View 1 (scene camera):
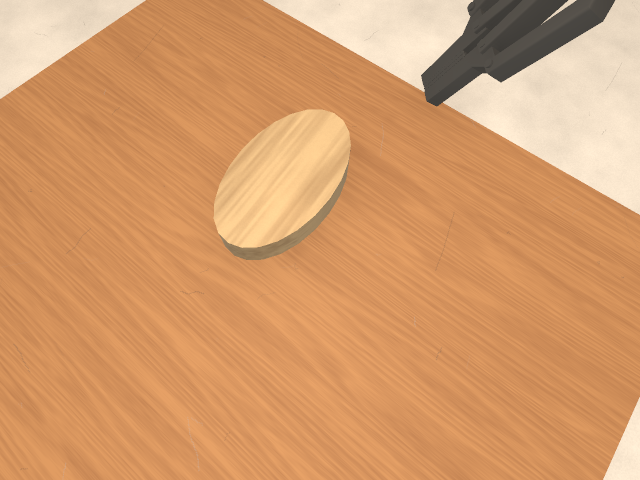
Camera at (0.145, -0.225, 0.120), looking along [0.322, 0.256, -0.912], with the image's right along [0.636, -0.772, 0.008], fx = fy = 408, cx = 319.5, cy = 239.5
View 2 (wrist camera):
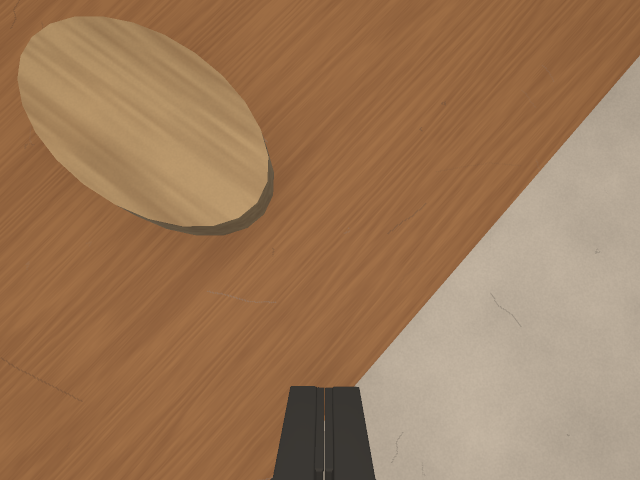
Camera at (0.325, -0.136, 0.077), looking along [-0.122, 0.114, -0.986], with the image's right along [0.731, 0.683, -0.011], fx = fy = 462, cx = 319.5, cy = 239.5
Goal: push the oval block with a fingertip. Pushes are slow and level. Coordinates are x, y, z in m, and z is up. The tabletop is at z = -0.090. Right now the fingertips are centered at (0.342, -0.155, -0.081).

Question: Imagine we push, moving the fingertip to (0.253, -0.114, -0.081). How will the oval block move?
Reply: It slides, and turns counterclockwise by about 15° (seen from above).
